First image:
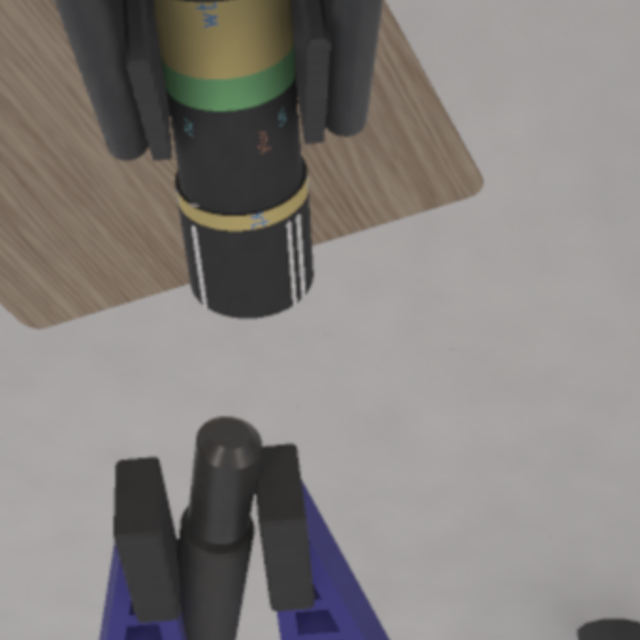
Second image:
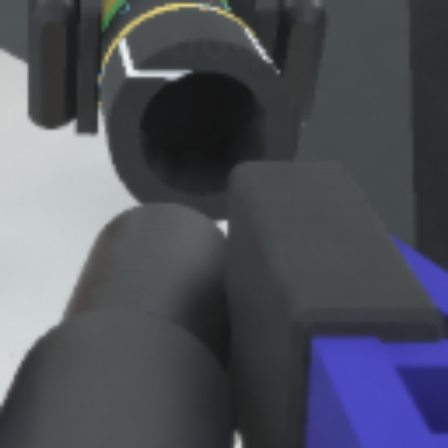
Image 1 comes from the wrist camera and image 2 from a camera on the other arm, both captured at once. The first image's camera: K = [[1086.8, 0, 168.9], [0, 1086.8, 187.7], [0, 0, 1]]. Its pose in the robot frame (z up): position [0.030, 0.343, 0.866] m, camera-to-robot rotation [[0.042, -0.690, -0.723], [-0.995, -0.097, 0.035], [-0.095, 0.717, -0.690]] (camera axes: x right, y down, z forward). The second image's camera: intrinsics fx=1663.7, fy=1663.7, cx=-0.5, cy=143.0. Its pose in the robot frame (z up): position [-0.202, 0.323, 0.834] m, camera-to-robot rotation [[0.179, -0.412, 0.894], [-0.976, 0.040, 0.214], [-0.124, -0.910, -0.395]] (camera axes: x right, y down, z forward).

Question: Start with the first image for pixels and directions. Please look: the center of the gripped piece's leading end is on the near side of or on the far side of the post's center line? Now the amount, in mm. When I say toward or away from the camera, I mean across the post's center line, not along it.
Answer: near side, 0.1 mm

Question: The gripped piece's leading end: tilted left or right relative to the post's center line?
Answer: right

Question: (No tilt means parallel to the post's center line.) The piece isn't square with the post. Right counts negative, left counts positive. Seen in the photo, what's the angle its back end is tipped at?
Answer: 10.4°
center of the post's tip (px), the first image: (230, 433)
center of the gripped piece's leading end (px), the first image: (251, 277)
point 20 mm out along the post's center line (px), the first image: (243, 335)
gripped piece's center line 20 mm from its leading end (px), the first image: (237, 148)
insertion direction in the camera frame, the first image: [-0.06, 0.79, 0.62]
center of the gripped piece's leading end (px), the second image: (203, 133)
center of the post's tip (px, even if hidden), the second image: (166, 264)
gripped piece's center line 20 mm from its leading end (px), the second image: (181, 78)
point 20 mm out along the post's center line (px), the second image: (192, 173)
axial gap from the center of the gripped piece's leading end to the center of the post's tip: 30.7 mm
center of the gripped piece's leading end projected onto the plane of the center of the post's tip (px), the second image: (165, 262)
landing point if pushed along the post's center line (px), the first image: (230, 433)
